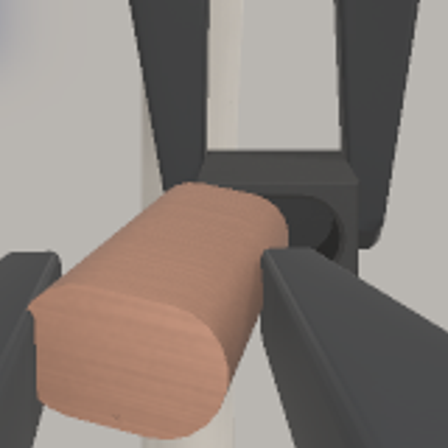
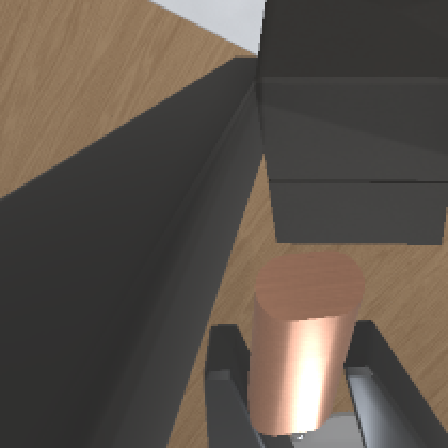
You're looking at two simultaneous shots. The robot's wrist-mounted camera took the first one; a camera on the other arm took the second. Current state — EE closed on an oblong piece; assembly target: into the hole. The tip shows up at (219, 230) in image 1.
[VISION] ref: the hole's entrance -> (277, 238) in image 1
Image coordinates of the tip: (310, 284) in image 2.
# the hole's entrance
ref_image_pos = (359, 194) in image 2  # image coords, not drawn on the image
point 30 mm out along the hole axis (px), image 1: (282, 286)
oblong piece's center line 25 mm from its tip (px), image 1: (187, 272)
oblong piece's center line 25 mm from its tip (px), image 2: (300, 342)
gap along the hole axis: 21.1 mm
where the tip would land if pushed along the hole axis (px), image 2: (305, 224)
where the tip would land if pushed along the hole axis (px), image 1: (223, 204)
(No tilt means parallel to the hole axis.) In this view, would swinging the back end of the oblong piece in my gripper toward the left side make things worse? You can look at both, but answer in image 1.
Yes
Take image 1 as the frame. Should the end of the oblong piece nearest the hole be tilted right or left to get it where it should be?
left
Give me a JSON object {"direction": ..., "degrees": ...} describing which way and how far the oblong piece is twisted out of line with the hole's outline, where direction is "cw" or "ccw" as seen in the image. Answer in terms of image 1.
{"direction": "cw", "degrees": 11}
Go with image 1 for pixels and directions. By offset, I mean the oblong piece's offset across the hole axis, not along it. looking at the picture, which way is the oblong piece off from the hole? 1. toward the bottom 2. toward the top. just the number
2
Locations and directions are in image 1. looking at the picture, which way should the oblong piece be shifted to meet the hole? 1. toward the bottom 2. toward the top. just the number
1
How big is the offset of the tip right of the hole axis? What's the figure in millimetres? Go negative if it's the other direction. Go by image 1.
-9.1
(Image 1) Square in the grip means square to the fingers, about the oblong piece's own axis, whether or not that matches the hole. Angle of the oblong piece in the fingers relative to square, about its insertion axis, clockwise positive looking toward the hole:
+11°
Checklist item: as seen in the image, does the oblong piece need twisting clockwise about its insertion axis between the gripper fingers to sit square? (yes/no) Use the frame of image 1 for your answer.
No
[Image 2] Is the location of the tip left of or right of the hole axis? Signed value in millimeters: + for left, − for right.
9.4
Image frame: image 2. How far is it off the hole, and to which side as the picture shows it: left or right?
9.4 mm to the left
